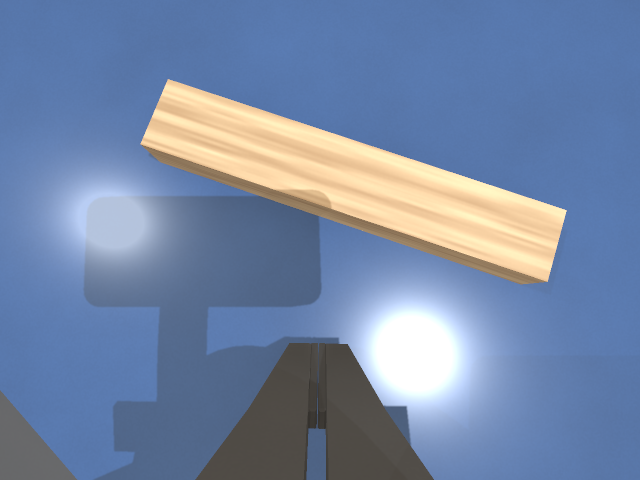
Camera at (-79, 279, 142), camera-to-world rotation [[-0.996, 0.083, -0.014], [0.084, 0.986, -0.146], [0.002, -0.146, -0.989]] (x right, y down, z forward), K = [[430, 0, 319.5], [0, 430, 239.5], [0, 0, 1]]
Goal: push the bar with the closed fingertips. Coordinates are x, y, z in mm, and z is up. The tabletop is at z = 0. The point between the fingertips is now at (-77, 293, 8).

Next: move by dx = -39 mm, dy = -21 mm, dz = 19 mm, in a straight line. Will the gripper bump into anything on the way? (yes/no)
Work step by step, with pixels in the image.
Path of the gripper's tip: (318, 350) to (456, 267)
Height above the table: 8 mm to 26 mm
Nothing is in the way.
Answer: no
